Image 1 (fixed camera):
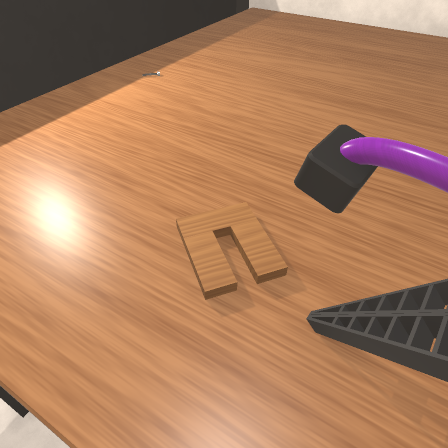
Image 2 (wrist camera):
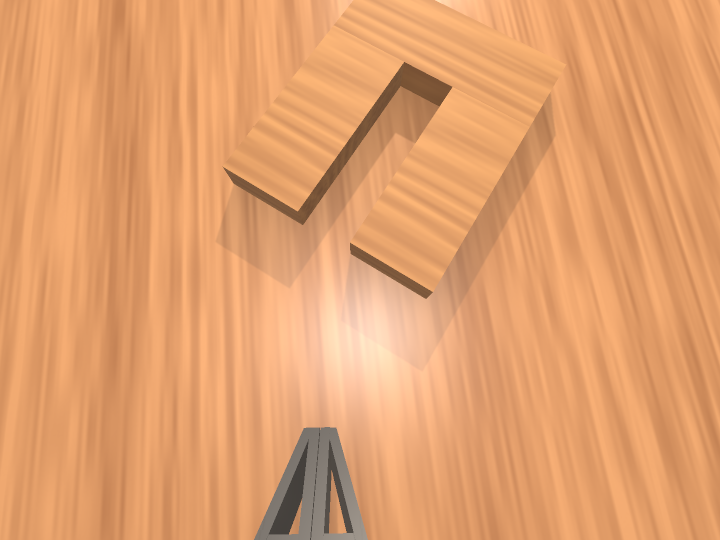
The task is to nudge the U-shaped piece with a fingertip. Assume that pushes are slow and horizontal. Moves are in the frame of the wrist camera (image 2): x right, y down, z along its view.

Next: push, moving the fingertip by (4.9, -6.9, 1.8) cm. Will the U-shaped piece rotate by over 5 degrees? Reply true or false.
true
